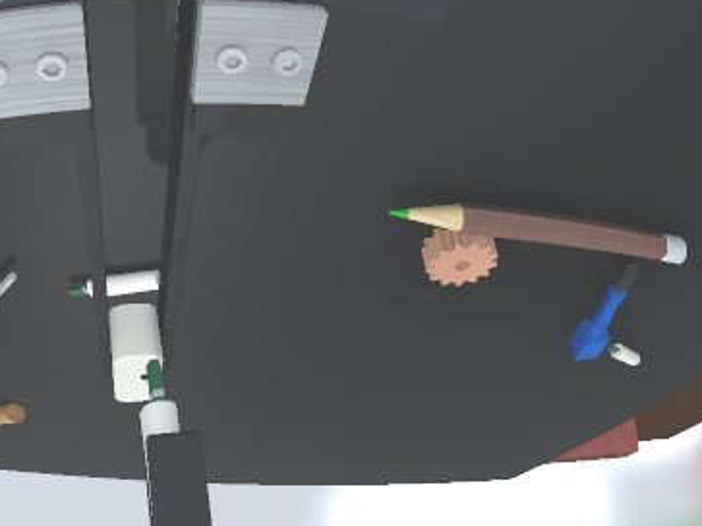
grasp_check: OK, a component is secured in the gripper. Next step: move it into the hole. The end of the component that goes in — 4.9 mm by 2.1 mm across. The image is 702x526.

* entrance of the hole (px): [145, 377]
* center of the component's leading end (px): [152, 363]
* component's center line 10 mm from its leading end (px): [157, 403]
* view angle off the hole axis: 69°
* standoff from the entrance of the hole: 8.3 mm
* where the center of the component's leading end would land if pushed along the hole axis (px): [148, 330]
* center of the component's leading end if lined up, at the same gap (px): [147, 404]

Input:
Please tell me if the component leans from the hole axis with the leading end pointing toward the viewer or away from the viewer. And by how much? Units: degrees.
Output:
4° away

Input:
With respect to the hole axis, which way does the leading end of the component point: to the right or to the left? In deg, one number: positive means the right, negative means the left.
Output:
-1

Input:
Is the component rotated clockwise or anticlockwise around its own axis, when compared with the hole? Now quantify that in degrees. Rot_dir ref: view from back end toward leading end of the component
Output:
Unclear from this view: somewhere between 21° clockwise and 21° anticlockwise. A closer look or another angle would help.

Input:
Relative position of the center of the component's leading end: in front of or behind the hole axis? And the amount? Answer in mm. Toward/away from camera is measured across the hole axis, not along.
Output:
29.6 mm in front

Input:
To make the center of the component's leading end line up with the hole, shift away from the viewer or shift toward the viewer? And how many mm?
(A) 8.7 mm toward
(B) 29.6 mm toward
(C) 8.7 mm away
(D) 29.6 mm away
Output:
D
